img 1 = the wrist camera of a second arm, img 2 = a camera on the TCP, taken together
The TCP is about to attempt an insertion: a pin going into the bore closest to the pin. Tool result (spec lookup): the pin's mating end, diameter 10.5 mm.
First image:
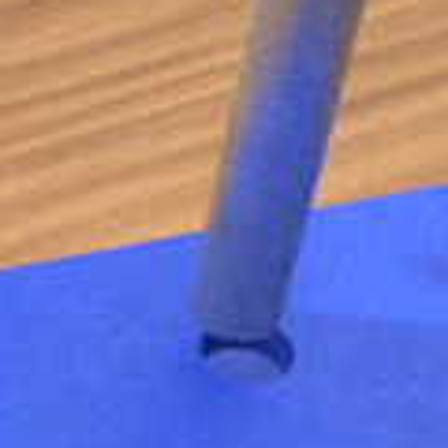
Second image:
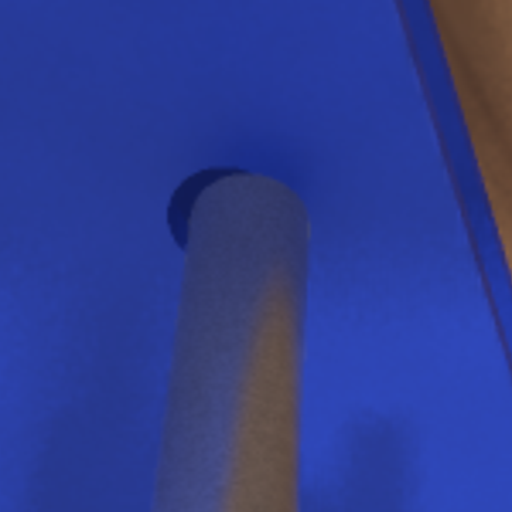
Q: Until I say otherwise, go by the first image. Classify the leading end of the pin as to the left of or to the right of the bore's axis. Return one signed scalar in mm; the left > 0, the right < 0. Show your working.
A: Leading end at (235, 309), bore at (247, 350)
Gap along the axis ≈ 4.0 mm
Pushed straight in, it lands at (229, 334)
Its miss has a component of 20.2 px to the left
Scale that way ≈ 8.93 px/mm
Offset = 20.2 / 8.93 = 2.3 mm
So: +2.3

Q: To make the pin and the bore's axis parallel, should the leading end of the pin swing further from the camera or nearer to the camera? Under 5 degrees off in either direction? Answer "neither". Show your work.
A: If it were straight, the pin would be seen about 48° from end-on
It's seen about 50° from end-on
Its tail end leans 50 - 48 = 2° further from the camera, so its leading end points nearer to the camera
So: neither

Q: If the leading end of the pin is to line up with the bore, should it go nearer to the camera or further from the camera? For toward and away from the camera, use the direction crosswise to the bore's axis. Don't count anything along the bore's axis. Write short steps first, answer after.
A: The first image: leading end at (235, 309), bore at (247, 350)
The second image: leading end at (250, 225), bore at (227, 219)
Let g be the gap along the axis, d the offset away from the first image's camera, and s the offset to the right in the first image
s ≈ -2.3 mm
In the first image it looks 4.2 mm out along the axis: 0.73 g + 0.69 d + 0.01 s = 4.2
In the second image it looks 2.0 mm across the axis (right is positive): 1.0 d - 0.04 s = 2.0
Solving: g = 4.0 mm, d = 1.9 mm
So: nearer

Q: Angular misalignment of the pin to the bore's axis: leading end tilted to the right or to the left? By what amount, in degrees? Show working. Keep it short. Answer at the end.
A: Leading end at (235, 309)
30 mm back along its center line: (291, 76)
If it were straight, that would be at (280, 82)
The difference has a component of 9.6 px to the right
At about 10.26 px/mm, that's 9.6 / 10.26 = 0.9 mm
Its tail end leans asin(0.9 / 30) = 2° that way, so its leading end points to the left
So: left, 2 degrees

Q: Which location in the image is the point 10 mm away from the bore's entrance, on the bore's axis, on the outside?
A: (261, 283)

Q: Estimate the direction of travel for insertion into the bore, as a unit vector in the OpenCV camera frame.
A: [-0.06, 0.62, 0.78]

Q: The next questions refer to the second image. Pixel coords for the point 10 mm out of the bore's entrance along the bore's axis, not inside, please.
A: (216, 274)

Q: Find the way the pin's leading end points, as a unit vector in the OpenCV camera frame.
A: [-0.10, -0.61, 0.78]

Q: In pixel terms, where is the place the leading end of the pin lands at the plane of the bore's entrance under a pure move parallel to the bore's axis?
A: (254, 204)

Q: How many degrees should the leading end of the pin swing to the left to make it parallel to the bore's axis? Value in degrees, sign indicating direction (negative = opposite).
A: -3
